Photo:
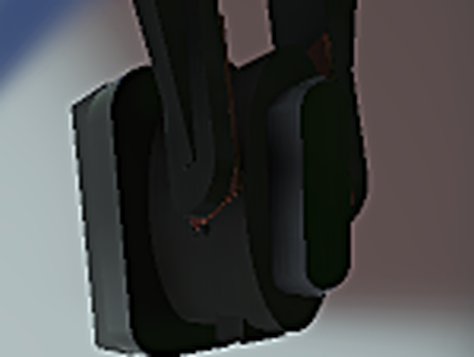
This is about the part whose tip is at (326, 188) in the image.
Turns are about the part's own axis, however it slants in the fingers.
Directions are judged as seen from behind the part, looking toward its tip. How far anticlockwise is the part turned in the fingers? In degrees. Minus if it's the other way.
-15
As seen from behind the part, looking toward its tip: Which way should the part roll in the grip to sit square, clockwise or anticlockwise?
Anticlockwise
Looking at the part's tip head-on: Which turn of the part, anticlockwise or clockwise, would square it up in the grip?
Clockwise
